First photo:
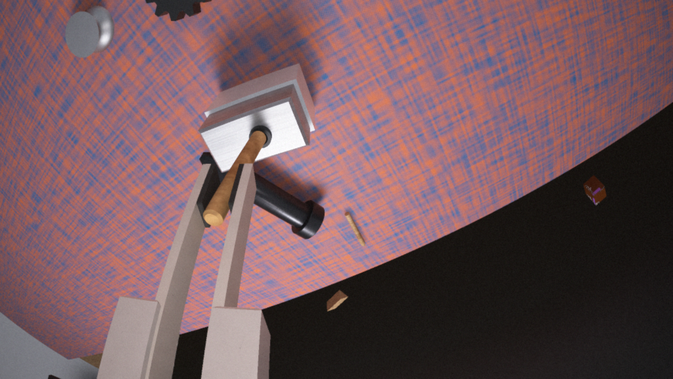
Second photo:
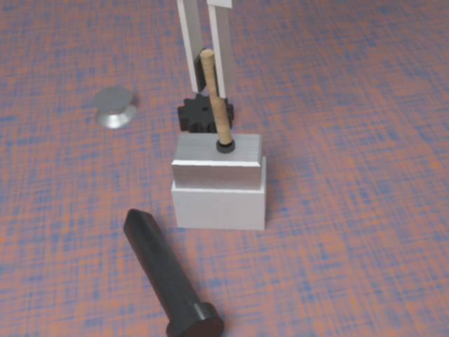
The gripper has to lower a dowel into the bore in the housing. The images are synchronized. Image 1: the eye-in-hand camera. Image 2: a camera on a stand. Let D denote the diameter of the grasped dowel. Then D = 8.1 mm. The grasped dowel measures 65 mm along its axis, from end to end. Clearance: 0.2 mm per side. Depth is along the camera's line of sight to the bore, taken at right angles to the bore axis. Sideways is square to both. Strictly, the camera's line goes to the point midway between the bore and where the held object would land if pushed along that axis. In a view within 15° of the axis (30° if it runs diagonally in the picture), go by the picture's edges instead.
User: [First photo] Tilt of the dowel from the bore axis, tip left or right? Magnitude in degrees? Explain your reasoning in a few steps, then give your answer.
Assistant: Tip at [259, 136]
50 mm back along its center line: [225, 194]
If it were straight, that would be at [241, 195]
The difference has a component of 15.5 px left
At about 2.46 px/mm, that's 15.5 / 2.46 = 6.3 mm
Its back end leans asin(6.3 / 50) = 7° that way, so its tip points right
Answer: Right, 7°
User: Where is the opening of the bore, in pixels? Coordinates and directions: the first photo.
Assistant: [259, 138]
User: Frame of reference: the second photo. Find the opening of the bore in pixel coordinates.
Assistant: [225, 143]
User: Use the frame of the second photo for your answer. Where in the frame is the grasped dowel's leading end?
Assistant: [226, 141]
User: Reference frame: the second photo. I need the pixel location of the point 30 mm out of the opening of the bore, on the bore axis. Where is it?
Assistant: [222, 106]
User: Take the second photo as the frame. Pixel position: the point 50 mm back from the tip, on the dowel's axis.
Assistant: [211, 75]
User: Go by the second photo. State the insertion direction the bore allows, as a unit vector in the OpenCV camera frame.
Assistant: [0.05, 0.72, 0.69]
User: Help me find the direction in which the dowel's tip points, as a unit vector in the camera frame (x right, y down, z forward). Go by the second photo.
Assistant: [0.17, 0.75, 0.64]
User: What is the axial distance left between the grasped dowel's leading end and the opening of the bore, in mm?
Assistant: 0.5 mm
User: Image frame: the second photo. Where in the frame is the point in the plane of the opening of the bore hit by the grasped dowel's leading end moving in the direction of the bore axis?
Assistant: [226, 142]
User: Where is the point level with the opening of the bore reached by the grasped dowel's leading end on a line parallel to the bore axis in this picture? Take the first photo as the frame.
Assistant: [259, 136]
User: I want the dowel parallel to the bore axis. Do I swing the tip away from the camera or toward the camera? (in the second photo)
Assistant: Away
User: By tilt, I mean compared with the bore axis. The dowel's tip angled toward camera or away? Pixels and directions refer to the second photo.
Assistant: toward
